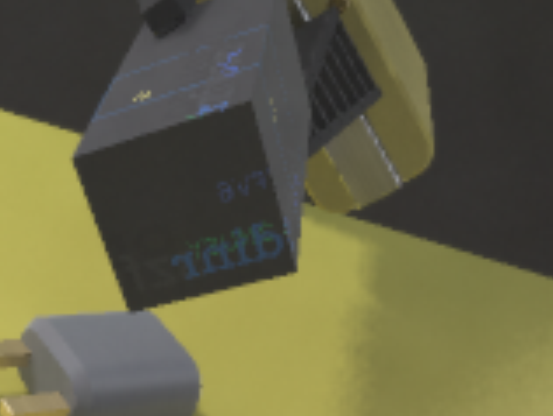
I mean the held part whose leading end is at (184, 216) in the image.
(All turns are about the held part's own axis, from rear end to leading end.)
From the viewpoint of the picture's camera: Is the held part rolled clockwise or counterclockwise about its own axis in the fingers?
Clockwise
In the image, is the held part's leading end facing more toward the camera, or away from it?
Toward
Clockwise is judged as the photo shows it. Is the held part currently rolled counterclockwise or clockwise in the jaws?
Clockwise
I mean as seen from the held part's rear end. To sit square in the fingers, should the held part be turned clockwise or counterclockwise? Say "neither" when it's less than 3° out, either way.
Clockwise
